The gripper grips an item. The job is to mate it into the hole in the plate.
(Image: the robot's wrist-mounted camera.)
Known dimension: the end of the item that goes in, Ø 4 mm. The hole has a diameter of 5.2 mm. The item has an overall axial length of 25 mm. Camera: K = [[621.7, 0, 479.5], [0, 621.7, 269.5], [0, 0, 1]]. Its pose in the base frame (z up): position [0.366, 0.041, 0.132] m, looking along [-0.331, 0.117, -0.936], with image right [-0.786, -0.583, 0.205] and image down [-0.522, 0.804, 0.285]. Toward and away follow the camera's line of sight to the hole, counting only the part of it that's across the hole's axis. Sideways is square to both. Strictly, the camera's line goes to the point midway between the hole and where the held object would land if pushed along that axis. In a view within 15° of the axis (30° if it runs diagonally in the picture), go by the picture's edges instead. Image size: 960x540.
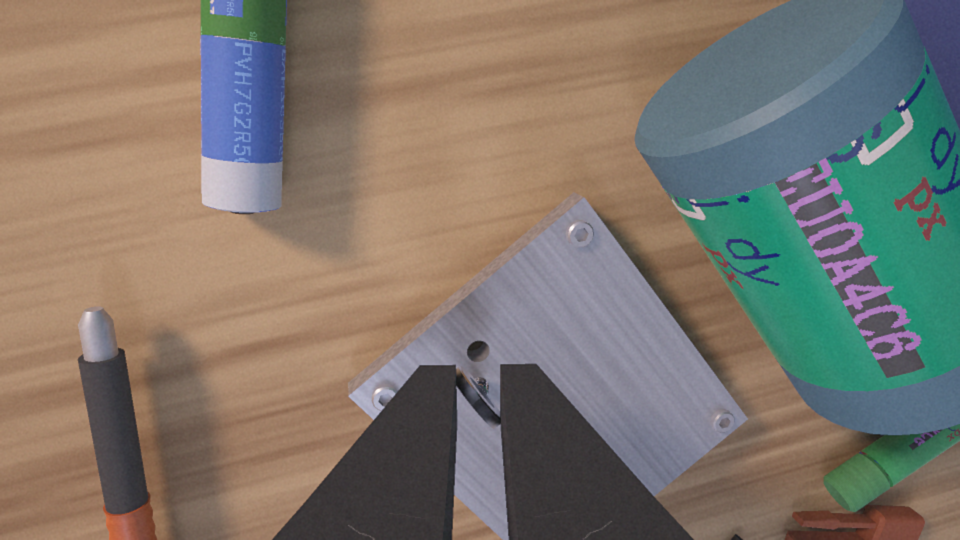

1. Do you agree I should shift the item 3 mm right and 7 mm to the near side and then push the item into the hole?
No. Swing the item's tail end 3 deg right and 25 deg to the far side, pivoting on its tip. Then make that move, and push it straight in.
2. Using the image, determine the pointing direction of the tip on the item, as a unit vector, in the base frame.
[-0.39, 0.16, -0.90]
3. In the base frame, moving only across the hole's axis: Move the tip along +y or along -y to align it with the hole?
-y
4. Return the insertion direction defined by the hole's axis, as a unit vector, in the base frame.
[0.00, 0.00, -1.00]
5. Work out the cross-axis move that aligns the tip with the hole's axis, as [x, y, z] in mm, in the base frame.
[4.1, -5.8, 0.0]
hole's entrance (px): (478, 351)
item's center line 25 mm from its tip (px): (476, 401)
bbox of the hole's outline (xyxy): [466, 340, 489, 362]
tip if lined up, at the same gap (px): (480, 356)
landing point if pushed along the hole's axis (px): (477, 380)
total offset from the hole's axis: 7 mm
